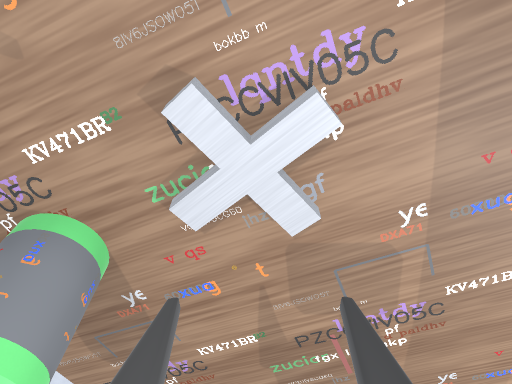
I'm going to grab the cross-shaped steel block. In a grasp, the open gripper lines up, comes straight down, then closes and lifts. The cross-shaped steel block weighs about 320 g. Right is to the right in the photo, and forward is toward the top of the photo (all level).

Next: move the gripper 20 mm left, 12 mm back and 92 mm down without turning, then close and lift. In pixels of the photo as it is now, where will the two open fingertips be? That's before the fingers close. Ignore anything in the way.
[177, 179] and [267, 179]

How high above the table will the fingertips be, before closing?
5 mm

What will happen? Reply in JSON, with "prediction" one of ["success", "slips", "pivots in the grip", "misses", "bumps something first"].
{"prediction": "bumps something first"}

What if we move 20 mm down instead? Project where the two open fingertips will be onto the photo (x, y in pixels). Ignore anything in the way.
[190, 257] and [329, 256]
